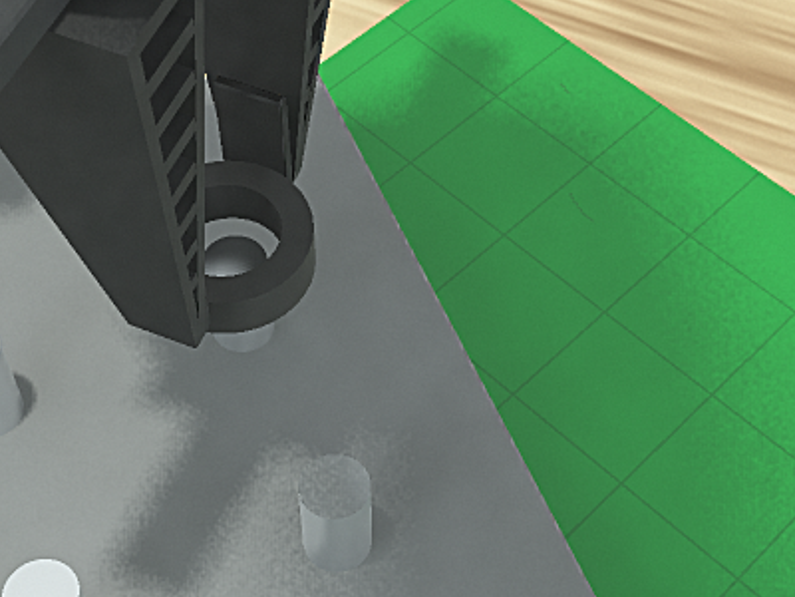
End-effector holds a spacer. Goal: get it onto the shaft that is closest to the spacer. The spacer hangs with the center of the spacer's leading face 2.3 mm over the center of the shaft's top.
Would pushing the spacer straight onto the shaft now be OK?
Yes. It's lined up and straight, so slide it straight on.
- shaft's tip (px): (234, 261)
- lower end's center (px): (229, 262)
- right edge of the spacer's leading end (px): (315, 250)
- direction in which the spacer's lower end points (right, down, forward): [-0.02, 0.53, 0.85]
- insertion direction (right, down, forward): [-0.02, 0.54, 0.84]
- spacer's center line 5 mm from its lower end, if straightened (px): (226, 245)
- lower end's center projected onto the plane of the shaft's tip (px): (230, 269)
